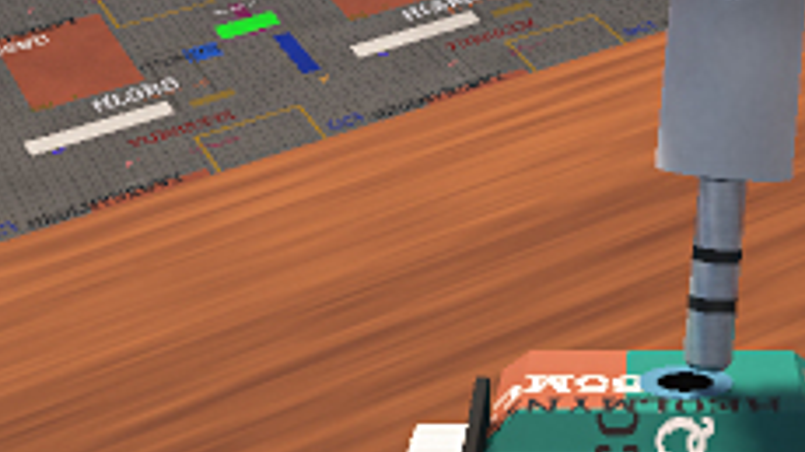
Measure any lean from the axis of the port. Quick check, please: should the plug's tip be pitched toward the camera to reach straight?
No
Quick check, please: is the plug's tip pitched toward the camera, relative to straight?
Yes
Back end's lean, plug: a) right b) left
a
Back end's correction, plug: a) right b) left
b
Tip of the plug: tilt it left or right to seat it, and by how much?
Right by 5°
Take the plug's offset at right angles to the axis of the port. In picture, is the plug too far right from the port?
Yes
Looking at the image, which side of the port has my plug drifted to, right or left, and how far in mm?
Right, 1.6 mm
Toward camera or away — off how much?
1.4 mm toward the camera.
